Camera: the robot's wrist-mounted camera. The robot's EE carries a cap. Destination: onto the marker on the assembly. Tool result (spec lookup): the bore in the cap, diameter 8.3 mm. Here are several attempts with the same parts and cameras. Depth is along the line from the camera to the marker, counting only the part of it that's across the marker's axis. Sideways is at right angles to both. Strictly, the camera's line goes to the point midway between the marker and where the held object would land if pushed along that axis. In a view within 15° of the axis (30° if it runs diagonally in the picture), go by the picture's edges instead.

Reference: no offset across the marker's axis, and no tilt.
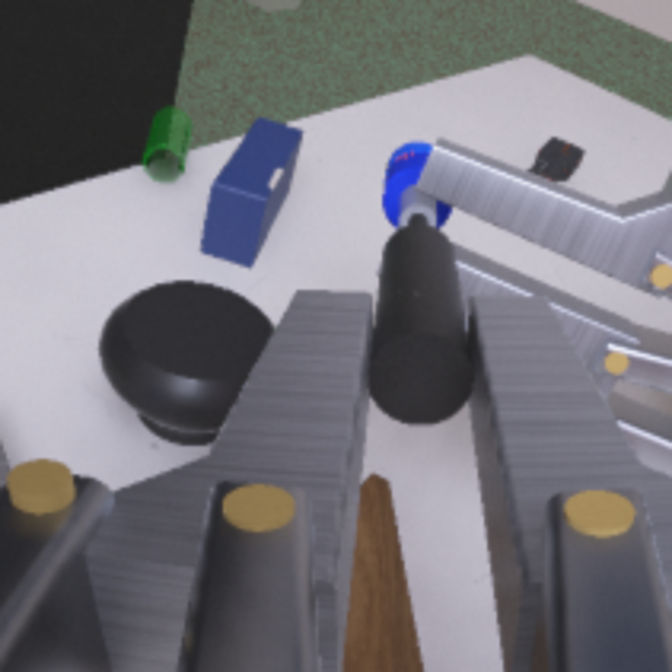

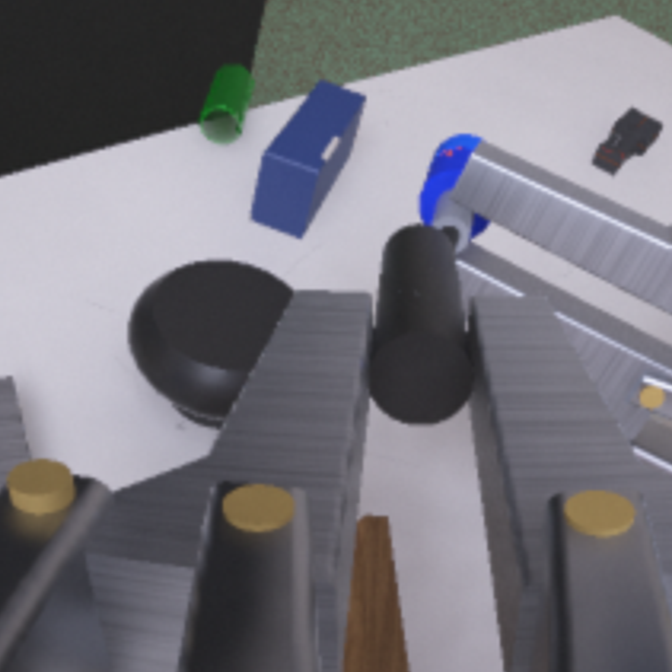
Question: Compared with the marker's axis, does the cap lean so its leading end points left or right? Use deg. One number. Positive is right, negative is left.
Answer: -6
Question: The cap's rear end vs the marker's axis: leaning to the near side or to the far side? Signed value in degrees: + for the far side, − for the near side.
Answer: -6

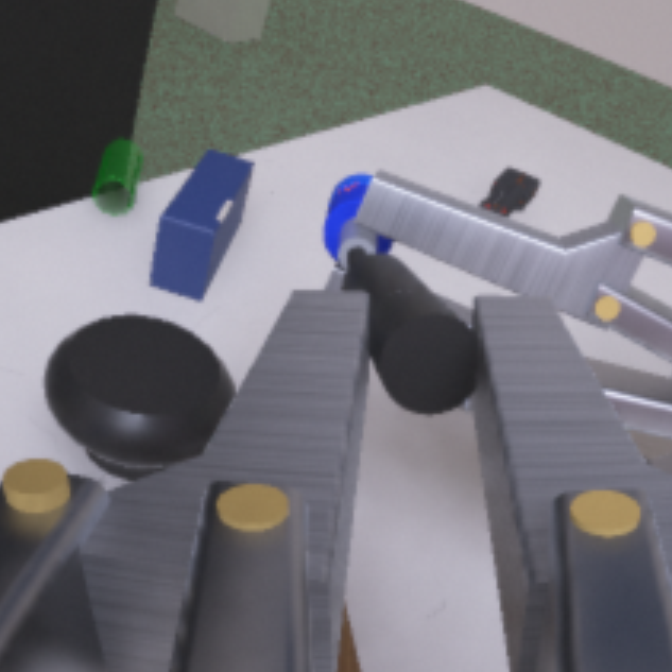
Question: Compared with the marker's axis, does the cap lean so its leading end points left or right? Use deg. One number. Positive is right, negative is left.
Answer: -8
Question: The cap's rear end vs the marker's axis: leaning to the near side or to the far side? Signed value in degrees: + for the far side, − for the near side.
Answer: -7

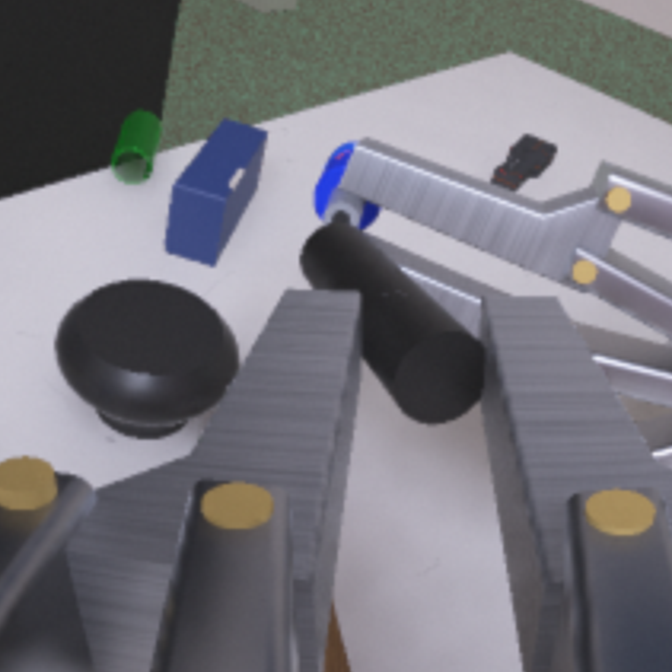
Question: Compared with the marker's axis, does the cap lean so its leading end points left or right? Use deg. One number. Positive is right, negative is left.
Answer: -20

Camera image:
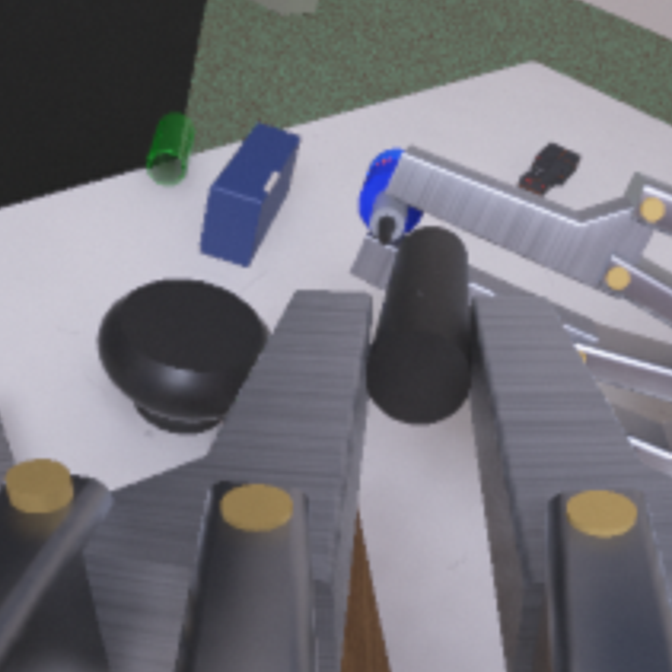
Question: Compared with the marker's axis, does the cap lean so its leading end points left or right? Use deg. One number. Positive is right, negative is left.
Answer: +2
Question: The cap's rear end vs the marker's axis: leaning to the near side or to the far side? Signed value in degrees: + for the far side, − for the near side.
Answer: 0

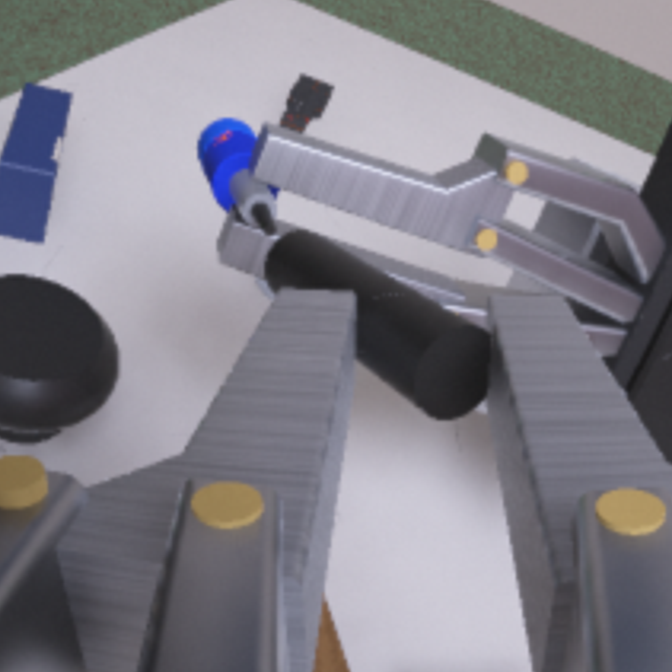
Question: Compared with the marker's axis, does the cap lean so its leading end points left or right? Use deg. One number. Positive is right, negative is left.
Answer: -12
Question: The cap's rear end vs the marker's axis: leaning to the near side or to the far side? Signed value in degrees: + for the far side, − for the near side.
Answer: 0

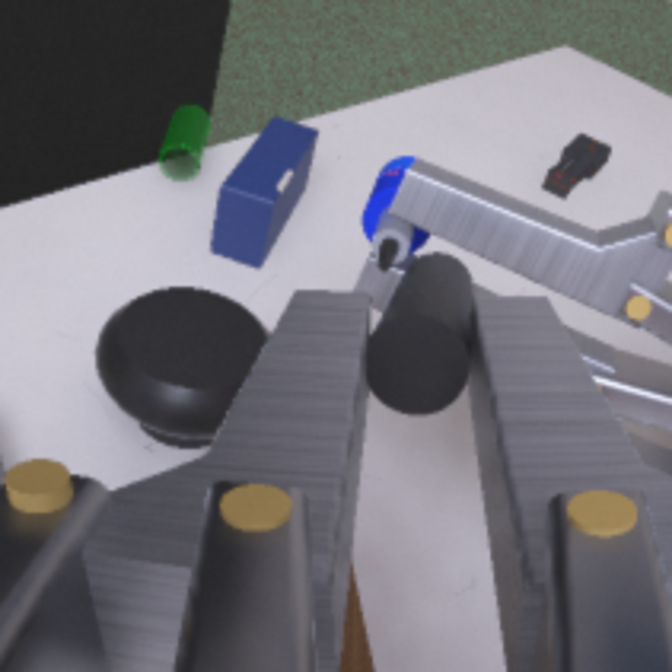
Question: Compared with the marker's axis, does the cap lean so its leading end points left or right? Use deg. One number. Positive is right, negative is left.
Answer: +3
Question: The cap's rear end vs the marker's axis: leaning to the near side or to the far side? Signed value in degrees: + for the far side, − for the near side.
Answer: -10

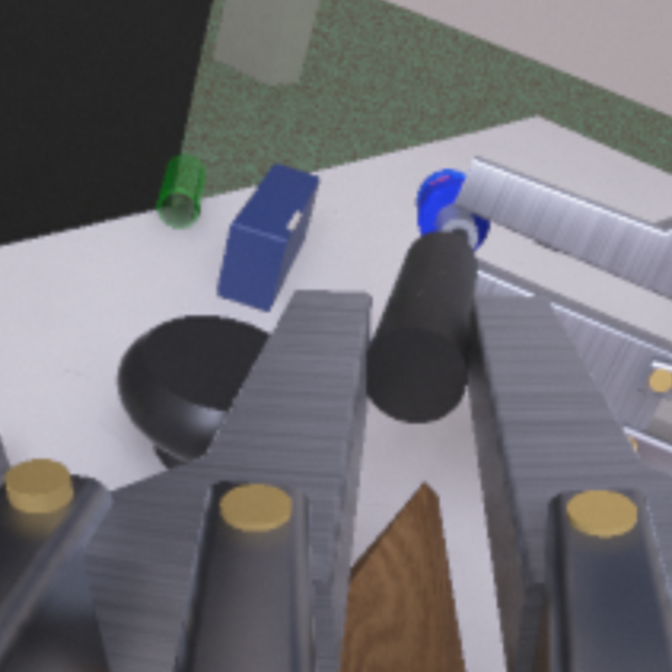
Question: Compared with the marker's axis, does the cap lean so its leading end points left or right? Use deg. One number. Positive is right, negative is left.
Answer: +6
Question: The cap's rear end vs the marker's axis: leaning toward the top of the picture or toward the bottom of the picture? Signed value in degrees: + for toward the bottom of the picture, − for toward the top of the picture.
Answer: +3
